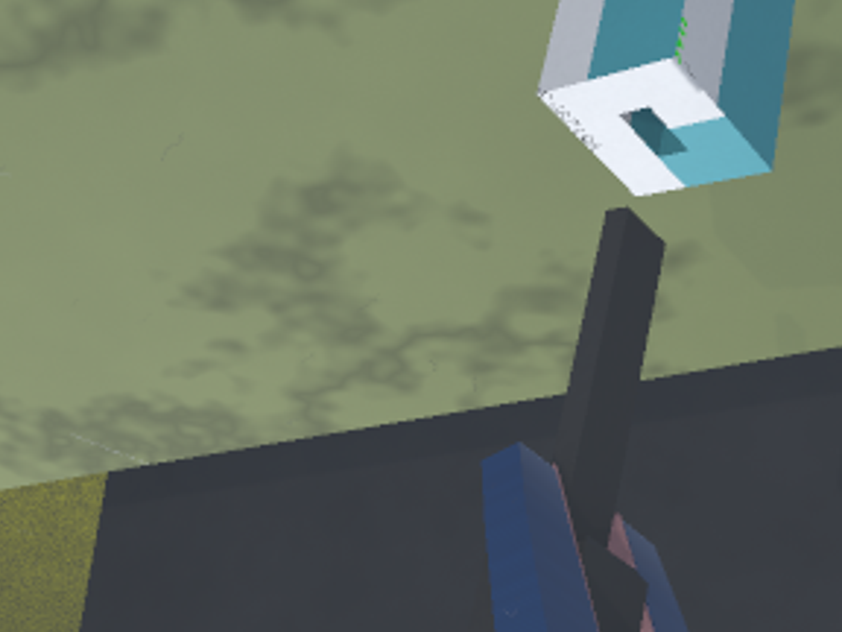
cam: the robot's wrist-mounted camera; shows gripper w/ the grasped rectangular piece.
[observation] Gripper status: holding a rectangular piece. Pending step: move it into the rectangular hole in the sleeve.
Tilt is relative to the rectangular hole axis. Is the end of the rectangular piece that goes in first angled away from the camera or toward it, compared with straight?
toward
